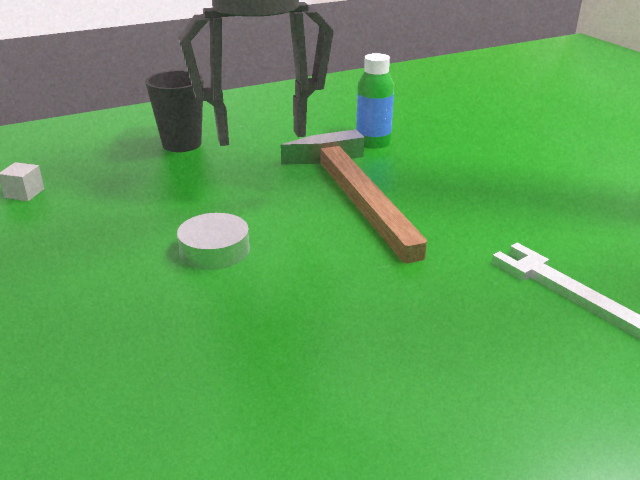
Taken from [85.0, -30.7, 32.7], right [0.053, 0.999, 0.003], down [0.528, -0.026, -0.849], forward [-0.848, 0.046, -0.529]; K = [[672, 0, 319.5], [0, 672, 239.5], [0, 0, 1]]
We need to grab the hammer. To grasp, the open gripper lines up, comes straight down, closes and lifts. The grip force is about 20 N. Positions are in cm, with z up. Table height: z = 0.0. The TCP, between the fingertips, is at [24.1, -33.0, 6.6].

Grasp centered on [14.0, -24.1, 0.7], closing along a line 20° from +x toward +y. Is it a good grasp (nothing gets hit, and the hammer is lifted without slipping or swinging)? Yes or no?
Yes
